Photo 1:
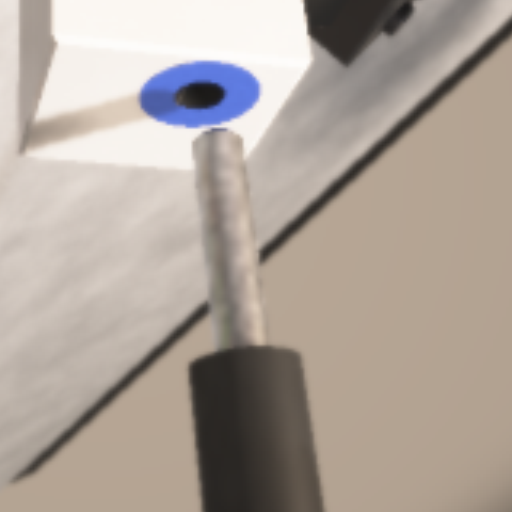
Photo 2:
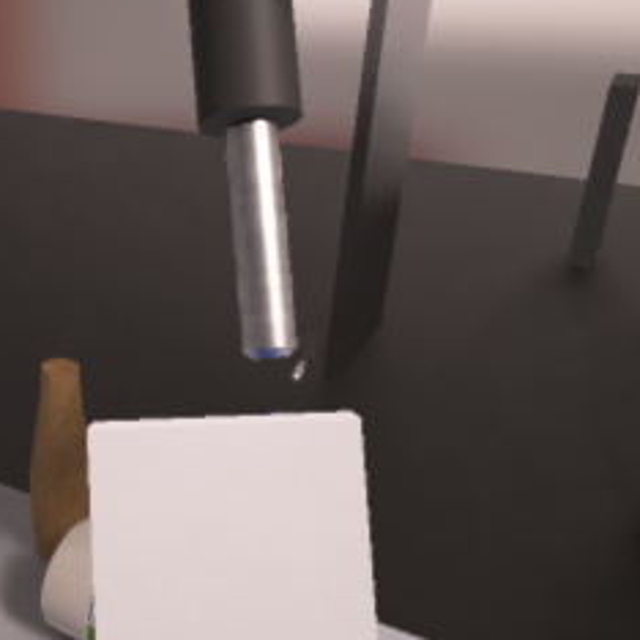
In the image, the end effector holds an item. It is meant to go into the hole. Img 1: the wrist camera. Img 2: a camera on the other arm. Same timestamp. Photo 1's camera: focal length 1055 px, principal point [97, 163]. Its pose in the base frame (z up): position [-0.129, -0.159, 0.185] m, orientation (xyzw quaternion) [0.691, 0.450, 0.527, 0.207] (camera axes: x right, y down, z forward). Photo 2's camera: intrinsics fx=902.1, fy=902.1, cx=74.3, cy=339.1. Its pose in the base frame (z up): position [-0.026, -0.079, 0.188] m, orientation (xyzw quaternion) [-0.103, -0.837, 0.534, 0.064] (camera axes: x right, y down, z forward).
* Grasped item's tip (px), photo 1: [216, 136]
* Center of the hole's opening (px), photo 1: [199, 95]
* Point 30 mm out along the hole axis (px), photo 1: [232, 475]
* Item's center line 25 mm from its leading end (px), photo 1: [257, 465]
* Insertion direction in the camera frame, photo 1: [-0.03, -0.87, 0.48]
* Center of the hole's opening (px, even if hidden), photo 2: [257, 417]
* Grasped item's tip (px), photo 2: [270, 357]
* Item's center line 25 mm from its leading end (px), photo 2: [242, 33]
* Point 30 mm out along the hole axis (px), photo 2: [233, 35]
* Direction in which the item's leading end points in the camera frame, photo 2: [0.07, 0.99, -0.07]
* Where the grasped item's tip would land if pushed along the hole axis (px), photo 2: [274, 416]
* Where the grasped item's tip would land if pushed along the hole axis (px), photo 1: [211, 88]
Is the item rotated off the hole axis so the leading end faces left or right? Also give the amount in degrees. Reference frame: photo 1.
Left, 2°
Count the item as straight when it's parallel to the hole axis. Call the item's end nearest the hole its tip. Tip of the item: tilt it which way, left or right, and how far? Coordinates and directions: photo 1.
2° to the right
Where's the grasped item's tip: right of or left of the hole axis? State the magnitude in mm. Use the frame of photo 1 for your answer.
Right, 1.0 mm
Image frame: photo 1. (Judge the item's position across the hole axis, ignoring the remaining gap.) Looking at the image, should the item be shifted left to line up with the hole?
Yes
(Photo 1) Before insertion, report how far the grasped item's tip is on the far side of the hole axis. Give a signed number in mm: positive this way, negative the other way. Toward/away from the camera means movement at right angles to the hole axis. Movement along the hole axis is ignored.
-0.8
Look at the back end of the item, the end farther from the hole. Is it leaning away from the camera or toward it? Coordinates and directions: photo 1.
Away
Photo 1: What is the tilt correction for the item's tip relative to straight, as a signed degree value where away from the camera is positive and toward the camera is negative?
+2°
